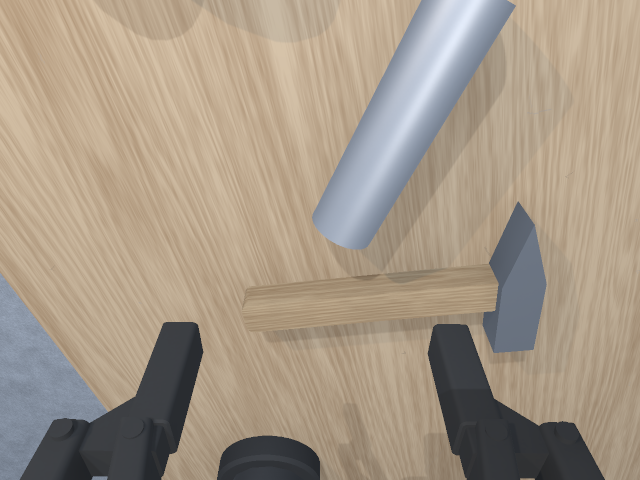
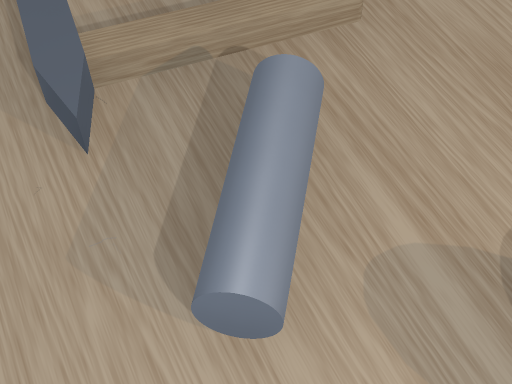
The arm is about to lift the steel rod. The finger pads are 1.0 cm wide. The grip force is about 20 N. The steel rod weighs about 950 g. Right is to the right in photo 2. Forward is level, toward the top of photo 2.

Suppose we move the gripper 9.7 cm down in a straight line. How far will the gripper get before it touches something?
All the way
